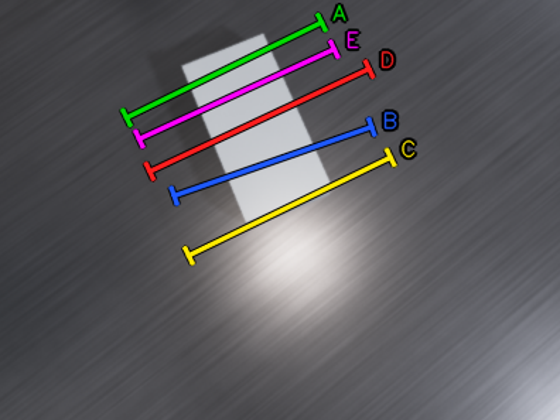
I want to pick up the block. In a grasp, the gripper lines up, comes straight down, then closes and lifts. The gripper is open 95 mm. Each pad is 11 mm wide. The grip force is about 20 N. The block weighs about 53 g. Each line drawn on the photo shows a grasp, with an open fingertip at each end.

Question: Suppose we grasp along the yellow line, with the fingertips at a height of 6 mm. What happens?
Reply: It's held firmly, and lifts cleanly.
